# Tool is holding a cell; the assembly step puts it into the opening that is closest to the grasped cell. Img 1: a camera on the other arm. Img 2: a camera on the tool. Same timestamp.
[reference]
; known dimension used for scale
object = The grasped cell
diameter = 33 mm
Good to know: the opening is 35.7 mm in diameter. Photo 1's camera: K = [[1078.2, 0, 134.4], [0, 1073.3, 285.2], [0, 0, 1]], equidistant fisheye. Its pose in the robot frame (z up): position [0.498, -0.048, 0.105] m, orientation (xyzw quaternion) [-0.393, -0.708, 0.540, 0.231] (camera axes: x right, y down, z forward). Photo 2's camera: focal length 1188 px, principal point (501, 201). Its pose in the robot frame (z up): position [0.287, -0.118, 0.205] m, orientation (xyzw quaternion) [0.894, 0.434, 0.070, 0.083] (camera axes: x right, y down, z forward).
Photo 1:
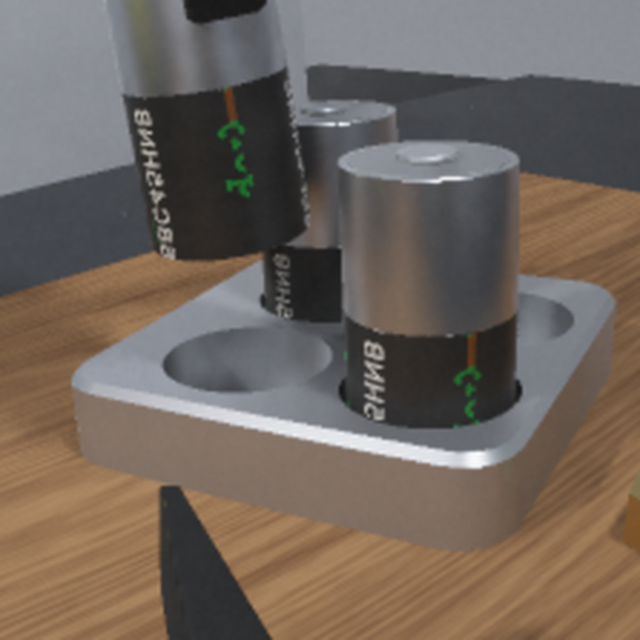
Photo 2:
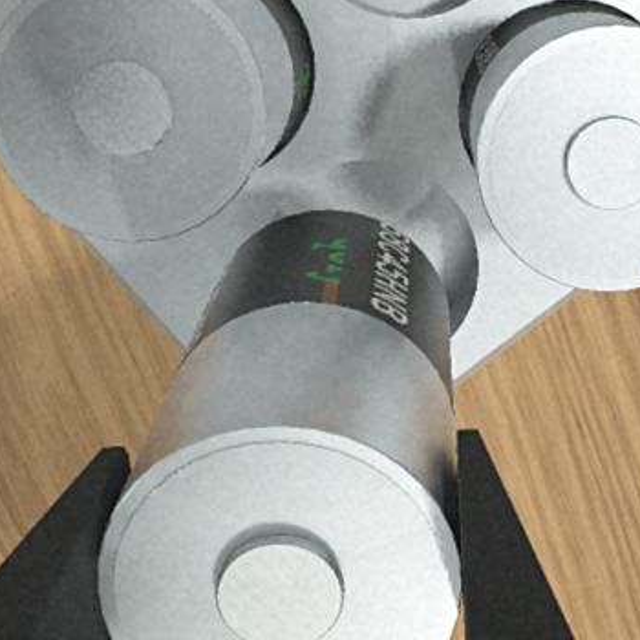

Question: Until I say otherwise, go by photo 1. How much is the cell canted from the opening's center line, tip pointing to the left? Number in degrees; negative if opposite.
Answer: -5
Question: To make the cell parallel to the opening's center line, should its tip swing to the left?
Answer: yes
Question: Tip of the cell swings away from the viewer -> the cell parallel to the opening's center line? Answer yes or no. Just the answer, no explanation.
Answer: no
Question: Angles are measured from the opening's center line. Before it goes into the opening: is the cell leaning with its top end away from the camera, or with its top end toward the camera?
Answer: toward
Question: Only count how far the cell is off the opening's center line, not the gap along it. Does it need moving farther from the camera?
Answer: No.
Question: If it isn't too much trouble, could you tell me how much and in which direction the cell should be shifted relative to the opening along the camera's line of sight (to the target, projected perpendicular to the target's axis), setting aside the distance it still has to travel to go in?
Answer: 3 mm toward the camera
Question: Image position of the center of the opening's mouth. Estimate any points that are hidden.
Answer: (247, 357)
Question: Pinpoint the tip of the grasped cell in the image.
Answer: (231, 233)
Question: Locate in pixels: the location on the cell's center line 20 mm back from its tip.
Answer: (215, 139)
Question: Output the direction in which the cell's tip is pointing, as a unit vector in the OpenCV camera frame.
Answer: [0.18, 0.92, 0.34]
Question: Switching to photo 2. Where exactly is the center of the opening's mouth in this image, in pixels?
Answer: (368, 268)
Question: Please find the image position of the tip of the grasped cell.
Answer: (331, 321)
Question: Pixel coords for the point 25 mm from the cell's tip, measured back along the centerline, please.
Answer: (315, 404)
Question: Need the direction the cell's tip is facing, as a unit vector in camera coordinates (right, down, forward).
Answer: [-0.06, -0.30, 0.95]
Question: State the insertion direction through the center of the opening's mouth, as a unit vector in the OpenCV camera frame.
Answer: [-0.05, -0.21, 0.98]
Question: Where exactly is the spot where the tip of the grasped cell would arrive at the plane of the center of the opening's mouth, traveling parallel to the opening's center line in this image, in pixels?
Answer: (345, 270)
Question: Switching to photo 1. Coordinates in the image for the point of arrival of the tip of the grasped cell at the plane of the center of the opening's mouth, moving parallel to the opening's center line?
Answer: (239, 351)
